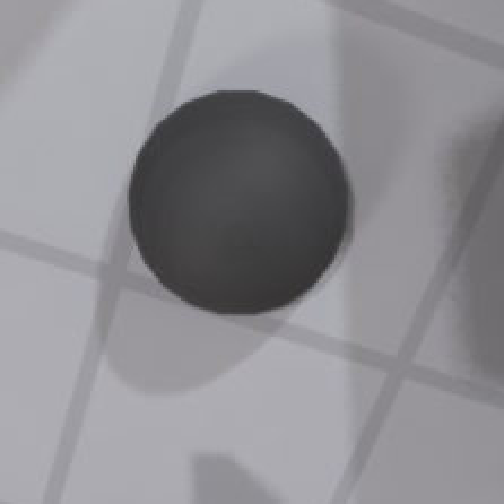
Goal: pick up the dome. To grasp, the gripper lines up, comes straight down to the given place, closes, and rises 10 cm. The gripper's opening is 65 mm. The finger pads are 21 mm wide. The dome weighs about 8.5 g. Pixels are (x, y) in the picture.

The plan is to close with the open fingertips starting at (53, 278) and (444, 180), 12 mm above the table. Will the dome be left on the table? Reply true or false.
true
